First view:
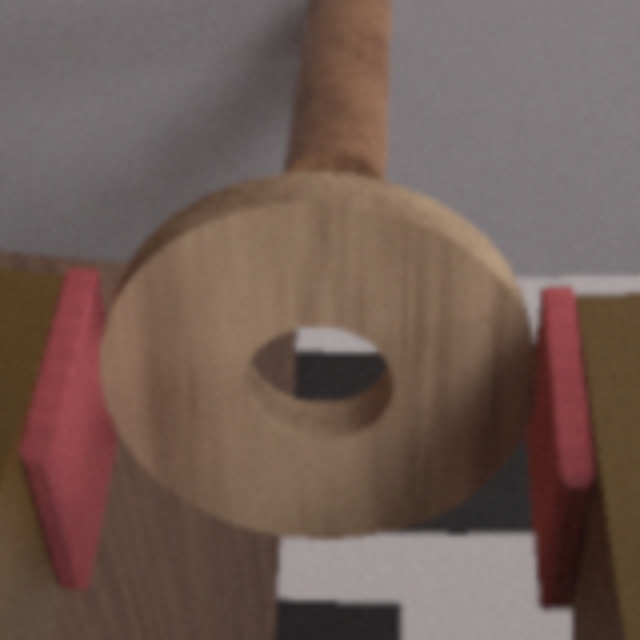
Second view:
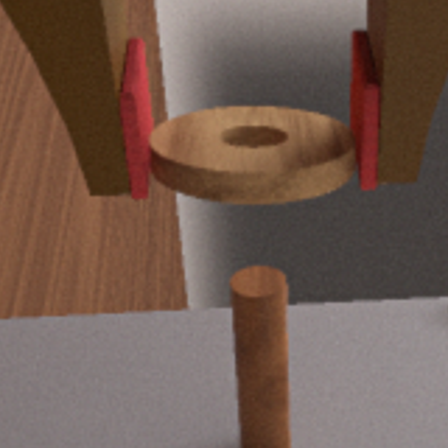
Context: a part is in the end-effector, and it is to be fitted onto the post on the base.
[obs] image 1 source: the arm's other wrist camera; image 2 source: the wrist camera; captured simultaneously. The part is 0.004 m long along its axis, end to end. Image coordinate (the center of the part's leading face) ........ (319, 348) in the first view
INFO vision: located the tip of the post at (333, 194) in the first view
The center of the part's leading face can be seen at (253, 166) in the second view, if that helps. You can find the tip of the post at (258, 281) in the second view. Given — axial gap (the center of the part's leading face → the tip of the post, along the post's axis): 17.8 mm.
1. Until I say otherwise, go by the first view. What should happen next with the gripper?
Tilt the part's back end 7° farther from the camera, pivoting on its leading end. Then slide it straight on.
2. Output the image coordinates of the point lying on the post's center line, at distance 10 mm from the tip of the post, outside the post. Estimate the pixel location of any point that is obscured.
(326, 276)
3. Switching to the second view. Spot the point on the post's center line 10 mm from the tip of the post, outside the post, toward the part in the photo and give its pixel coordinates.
(255, 219)
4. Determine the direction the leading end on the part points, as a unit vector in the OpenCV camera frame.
[-0.02, 0.92, 0.39]
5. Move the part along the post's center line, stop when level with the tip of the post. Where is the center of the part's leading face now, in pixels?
(258, 280)
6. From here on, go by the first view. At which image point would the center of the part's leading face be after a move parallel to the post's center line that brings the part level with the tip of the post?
(333, 192)
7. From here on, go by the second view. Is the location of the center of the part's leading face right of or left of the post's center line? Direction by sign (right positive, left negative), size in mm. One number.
0.0
